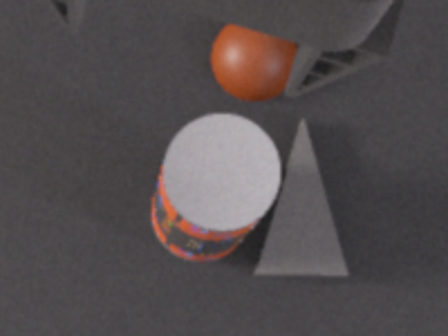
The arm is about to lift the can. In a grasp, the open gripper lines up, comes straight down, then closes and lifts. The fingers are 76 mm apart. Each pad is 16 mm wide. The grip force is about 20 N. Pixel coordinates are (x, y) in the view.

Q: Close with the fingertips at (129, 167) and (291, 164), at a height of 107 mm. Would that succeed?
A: Yes
